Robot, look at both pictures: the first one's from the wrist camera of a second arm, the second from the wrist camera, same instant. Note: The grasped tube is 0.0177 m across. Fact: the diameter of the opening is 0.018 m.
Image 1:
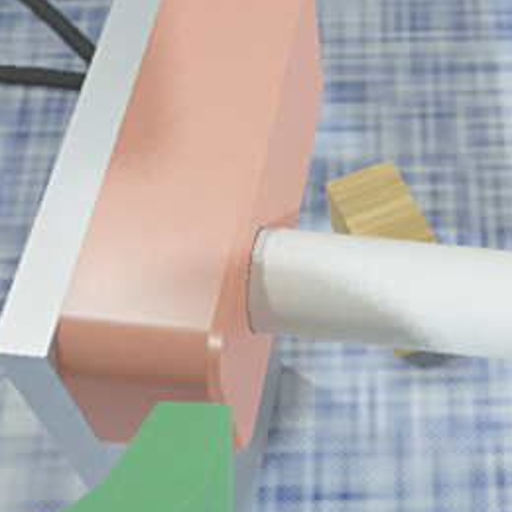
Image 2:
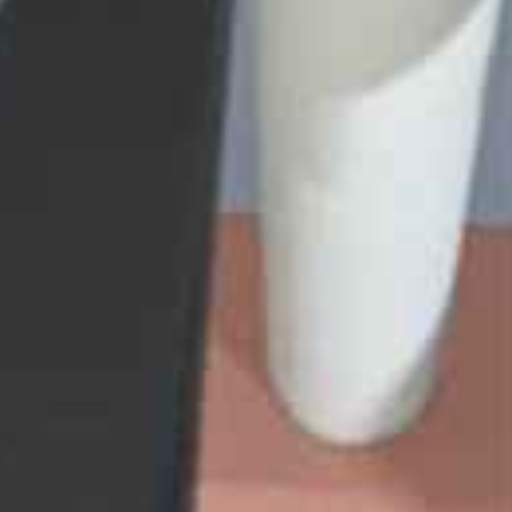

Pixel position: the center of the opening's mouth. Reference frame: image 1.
[259, 280]

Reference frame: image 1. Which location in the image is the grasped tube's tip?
[261, 280]

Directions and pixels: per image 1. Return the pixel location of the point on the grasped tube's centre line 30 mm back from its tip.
[441, 298]

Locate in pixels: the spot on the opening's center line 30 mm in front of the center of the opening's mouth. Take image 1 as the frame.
[439, 297]

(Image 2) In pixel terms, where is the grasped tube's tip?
[352, 369]

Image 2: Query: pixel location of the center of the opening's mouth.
[353, 370]

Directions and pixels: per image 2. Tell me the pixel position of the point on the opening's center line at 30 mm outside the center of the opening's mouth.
[356, 256]

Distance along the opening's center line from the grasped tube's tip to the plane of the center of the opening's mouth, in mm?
0.3 mm

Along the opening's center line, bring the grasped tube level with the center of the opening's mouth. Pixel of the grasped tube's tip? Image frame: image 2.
[352, 370]

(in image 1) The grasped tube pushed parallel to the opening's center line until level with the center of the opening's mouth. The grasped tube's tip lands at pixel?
[260, 279]

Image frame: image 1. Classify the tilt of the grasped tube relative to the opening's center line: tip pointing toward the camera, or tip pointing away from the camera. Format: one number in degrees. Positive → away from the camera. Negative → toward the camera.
0.7

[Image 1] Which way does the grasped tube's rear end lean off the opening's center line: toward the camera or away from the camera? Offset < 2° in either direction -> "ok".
ok
